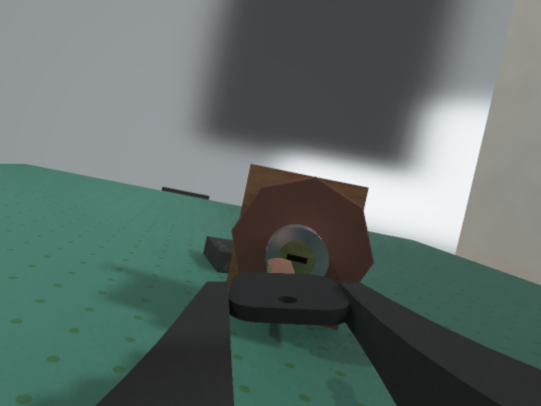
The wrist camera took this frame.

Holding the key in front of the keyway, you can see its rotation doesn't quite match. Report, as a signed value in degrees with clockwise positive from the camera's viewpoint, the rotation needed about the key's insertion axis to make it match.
+11 degrees

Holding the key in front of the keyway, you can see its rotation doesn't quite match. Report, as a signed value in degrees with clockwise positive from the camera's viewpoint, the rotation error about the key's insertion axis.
-11 degrees

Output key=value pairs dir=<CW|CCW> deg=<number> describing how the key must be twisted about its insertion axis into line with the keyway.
dir=CW deg=11

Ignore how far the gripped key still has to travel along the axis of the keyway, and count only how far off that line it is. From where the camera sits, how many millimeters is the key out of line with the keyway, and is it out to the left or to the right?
6 mm, to the left

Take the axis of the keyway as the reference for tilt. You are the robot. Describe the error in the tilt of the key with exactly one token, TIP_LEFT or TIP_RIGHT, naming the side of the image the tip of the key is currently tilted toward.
TIP_LEFT

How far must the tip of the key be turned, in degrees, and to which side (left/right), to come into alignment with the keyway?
3 degrees, right

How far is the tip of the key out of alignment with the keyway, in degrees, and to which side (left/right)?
3 degrees, left

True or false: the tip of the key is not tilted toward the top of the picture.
False

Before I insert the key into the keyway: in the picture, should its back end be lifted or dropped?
Lifted

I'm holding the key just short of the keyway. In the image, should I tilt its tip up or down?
Down

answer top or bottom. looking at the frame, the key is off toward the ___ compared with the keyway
top

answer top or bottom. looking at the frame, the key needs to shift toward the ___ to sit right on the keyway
bottom

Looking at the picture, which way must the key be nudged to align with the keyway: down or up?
Down
